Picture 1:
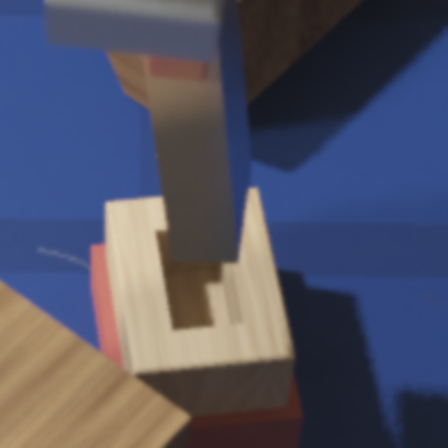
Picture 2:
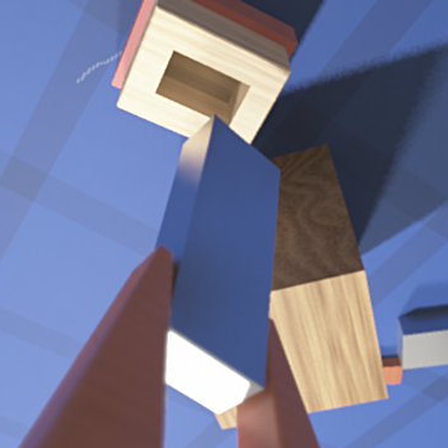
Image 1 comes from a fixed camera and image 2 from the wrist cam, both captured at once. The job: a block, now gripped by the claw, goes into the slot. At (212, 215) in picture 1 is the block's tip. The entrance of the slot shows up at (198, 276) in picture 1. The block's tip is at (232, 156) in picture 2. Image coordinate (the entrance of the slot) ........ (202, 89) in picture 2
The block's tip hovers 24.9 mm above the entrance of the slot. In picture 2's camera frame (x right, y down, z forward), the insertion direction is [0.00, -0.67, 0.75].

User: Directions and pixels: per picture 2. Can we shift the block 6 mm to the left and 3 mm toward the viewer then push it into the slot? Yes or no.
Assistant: No. Swing the block's back end 7° to the right and 4° toward the viewer, pivoting on its tip. Twist it 16° anticlockwise, as seen from its back end. Then make that move, and push it straight in.
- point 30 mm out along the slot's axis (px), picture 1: (208, 156)
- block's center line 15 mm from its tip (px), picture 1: (204, 145)
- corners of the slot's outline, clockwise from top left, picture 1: (154, 230), (223, 223), (244, 323), (172, 331)
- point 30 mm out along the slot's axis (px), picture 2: (201, 154)
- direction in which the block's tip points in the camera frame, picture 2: [0.12, -0.71, 0.70]
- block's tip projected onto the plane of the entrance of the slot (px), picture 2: (228, 103)
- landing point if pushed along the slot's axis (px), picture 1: (203, 312)
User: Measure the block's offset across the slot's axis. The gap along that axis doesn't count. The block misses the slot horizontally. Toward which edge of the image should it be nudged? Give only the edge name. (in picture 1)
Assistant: left
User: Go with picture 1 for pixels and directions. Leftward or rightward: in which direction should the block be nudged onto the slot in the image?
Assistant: Leftward
